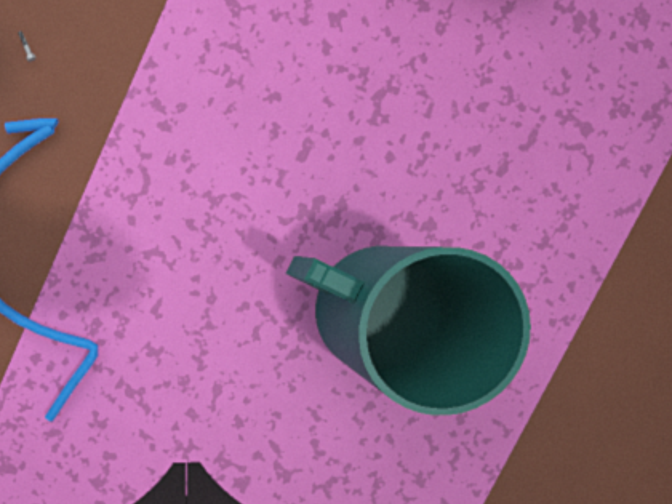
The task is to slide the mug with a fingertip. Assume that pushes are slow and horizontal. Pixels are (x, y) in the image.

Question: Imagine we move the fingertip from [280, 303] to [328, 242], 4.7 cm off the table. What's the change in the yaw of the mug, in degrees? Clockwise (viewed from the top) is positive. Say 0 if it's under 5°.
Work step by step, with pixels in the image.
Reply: In the image, it goes mostly up.
The center of mass is at [392, 313]. Projected to the push's height, it's at [401, 316].
The push's line passes left of the center of mass.
Pushing up, left of the center of mass, turns it clockwise.
Answer: 30
